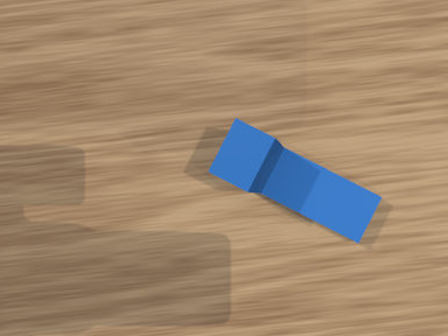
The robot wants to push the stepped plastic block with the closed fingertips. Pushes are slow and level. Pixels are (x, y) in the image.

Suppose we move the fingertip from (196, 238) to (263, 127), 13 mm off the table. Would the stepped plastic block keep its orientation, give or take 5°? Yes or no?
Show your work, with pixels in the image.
In the image, it goes mostly up.
The center of mass is at (283, 176).
The push's line passes left of the center of mass.
Pushing up, left of the center of mass, turns it clockwise.
Answer: No
